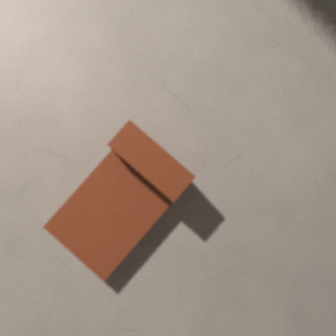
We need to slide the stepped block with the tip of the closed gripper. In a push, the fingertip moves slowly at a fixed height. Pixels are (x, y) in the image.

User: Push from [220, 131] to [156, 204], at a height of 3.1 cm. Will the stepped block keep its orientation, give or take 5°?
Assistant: No.
